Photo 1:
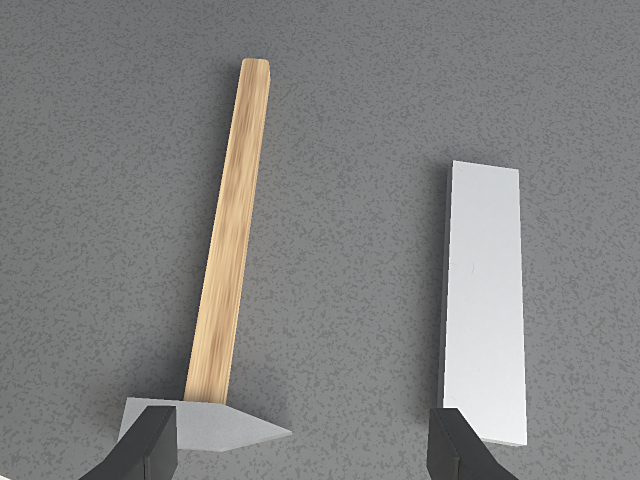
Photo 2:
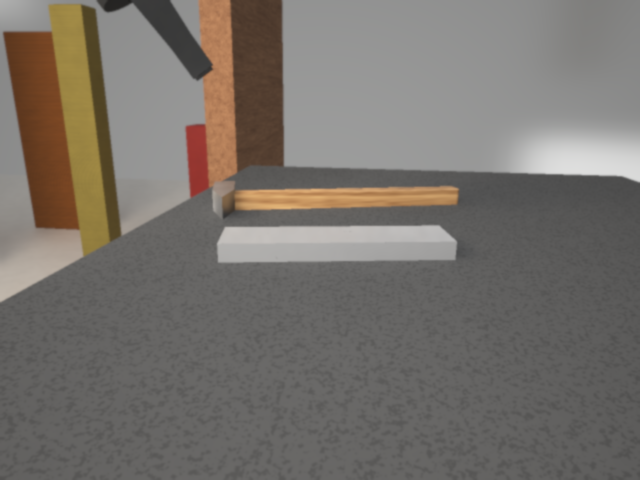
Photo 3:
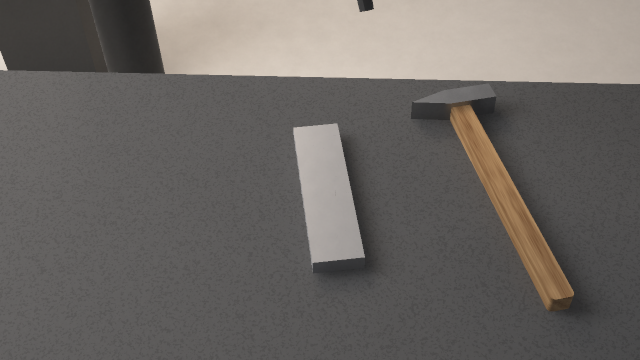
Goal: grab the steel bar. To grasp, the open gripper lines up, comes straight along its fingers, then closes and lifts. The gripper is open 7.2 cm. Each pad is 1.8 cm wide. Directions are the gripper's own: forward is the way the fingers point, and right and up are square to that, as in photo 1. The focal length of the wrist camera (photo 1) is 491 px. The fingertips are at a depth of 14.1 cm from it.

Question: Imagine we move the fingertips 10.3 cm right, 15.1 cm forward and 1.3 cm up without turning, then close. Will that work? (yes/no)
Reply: yes
